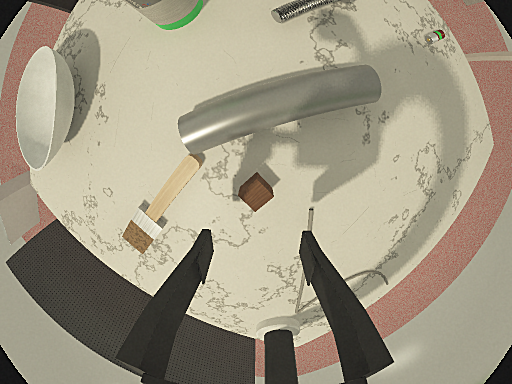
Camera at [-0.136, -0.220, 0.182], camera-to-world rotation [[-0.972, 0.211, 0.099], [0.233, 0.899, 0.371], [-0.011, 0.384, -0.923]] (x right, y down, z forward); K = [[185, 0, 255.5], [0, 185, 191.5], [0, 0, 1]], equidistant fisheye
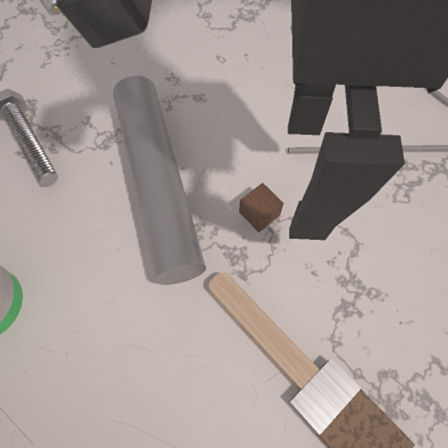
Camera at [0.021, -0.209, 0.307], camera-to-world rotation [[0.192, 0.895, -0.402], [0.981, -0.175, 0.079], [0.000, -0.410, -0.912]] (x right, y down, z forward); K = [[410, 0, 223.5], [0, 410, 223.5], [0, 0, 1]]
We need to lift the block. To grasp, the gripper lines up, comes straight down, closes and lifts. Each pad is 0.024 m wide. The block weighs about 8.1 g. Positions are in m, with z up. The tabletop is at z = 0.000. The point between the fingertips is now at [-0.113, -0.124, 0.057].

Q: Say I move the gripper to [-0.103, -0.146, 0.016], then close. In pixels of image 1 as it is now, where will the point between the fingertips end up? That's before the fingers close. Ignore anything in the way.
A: [242, 201]

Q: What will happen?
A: It's held firmly, and lifts cleanly.

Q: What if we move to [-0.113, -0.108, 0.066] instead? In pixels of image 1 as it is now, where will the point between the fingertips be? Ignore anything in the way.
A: [260, 262]

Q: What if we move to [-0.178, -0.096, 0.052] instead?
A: [330, 246]
